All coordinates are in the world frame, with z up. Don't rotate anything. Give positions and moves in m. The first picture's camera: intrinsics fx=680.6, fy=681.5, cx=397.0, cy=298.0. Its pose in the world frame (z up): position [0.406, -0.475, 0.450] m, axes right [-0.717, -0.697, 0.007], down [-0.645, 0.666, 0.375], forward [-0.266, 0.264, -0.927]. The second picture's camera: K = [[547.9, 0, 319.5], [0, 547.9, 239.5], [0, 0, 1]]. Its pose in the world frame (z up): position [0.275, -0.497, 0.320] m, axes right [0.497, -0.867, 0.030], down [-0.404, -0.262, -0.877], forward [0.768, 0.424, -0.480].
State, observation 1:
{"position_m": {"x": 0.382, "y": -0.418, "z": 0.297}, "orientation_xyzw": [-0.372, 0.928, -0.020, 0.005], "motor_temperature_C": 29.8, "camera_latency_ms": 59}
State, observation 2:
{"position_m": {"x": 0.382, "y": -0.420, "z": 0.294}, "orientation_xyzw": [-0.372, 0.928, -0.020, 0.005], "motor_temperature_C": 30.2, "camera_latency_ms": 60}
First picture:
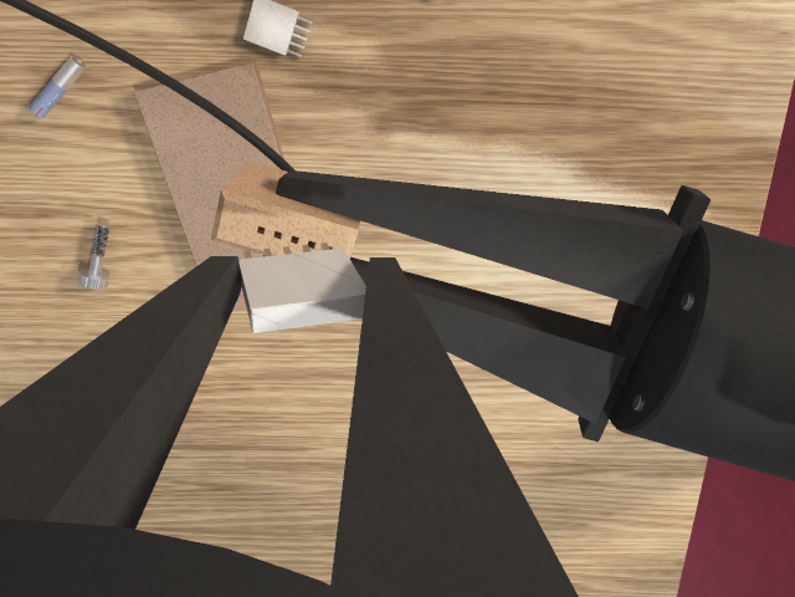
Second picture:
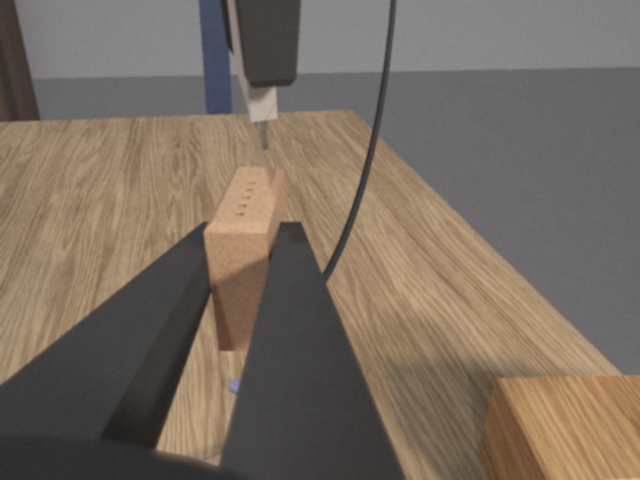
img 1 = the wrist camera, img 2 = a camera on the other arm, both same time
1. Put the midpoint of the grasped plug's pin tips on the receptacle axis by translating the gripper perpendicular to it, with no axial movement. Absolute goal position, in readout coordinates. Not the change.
{"x": 0.379, "y": -0.416, "z": 0.294}
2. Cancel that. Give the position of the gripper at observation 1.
{"x": 0.382, "y": -0.418, "z": 0.297}
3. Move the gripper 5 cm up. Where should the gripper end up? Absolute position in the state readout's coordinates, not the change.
{"x": 0.382, "y": -0.420, "z": 0.344}
